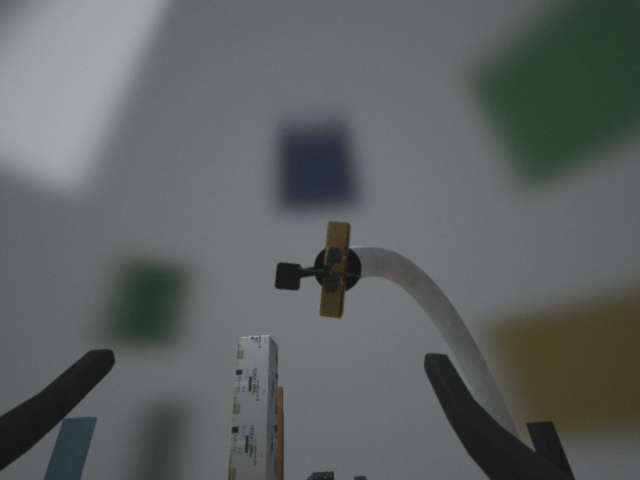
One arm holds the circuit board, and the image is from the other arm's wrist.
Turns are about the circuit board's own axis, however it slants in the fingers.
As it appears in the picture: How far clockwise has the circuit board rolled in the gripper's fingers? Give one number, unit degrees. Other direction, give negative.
2
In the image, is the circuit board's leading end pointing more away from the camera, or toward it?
Toward
